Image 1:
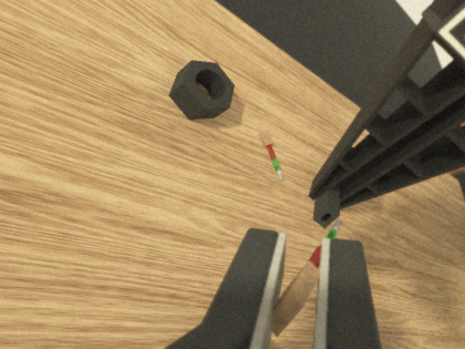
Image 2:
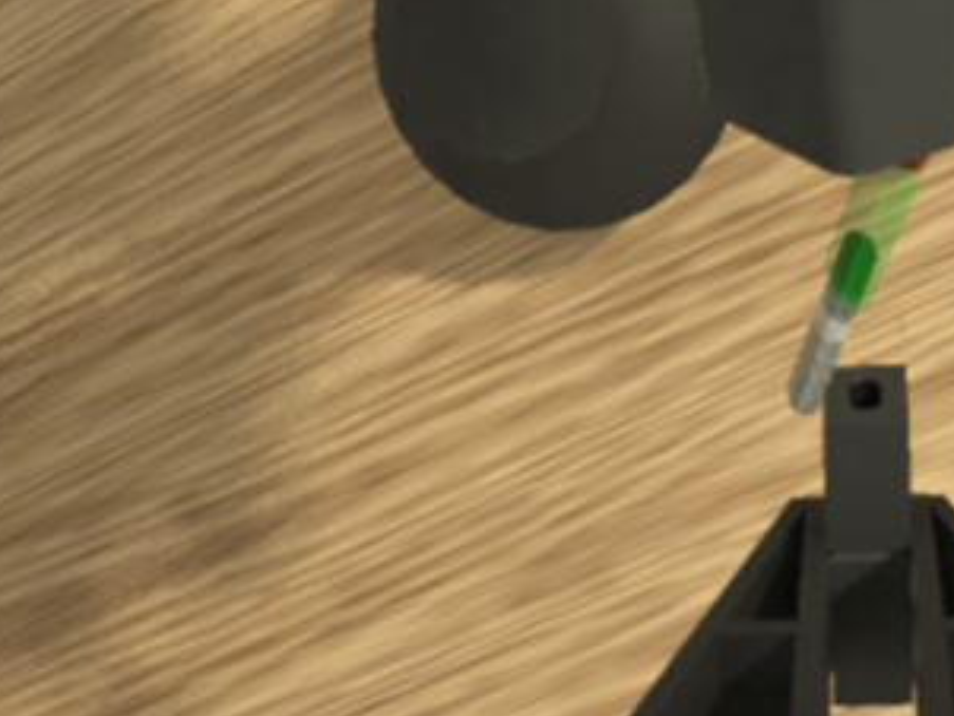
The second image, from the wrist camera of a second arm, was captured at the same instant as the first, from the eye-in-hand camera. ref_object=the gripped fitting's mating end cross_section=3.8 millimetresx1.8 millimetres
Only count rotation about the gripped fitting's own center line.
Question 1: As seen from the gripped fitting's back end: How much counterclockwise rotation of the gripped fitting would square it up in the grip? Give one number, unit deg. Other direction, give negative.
31
